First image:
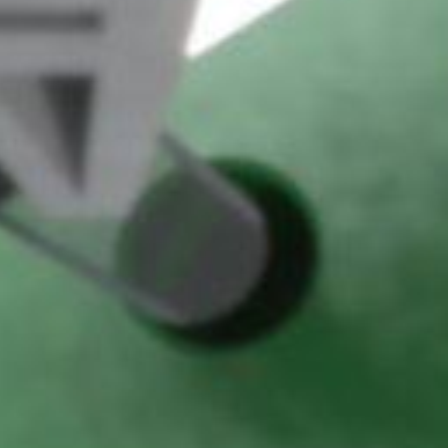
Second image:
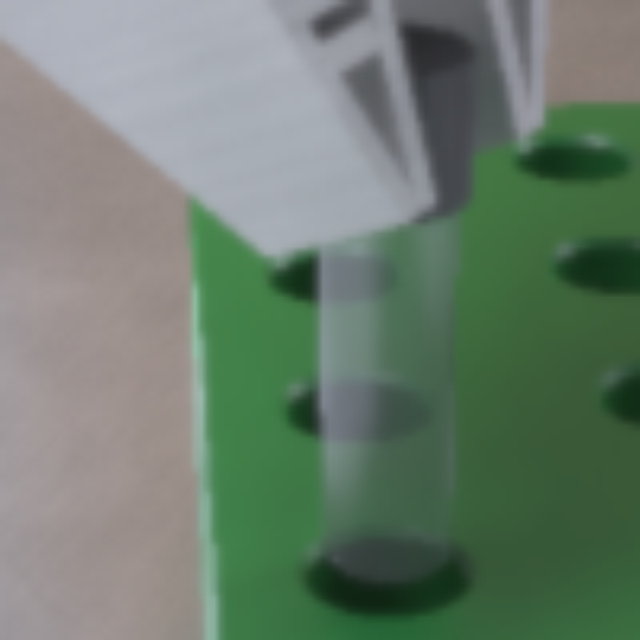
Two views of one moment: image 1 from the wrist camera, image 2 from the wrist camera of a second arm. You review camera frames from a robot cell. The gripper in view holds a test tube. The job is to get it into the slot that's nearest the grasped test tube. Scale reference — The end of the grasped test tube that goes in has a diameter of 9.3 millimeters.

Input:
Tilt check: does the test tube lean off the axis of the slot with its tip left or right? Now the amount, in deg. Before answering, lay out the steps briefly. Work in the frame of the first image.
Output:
Tip at [194, 253]
10 mm back along its center line: [127, 206]
If it were straight, that would be at [126, 205]
The difference has a component of 1.0 px right
At about 18.03 px/mm, that's 1.0 / 18.03 = 0.1 mm
Its rear end leans asin(0.1 / 10) = 1° that way, so its tip points left
=> Left, 1°

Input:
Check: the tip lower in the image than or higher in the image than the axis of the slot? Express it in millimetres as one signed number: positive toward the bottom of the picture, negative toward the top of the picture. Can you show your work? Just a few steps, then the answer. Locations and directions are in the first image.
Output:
Tip at [194, 253], slot at [218, 254]
Gap along the axis ≈ 2.0 mm
Pushed straight in, it lands at [206, 261]
Its miss has a component of 7.3 px toward the bottom of the picture
Scale that way ≈ 15.49 px/mm
Offset = 7.3 / 15.49 = 0.5 mm
=> 0.5
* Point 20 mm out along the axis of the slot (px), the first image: [76, 152]
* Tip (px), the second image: [386, 552]
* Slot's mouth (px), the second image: [386, 570]
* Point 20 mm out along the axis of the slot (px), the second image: [386, 320]
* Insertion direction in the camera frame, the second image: [0.04, 0.93, 0.36]
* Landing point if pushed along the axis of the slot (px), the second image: [386, 576]

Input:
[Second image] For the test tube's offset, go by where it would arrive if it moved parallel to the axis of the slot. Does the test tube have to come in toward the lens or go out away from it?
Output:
out

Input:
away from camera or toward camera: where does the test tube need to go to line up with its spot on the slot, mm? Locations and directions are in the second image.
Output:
away from camera, 0.8 mm
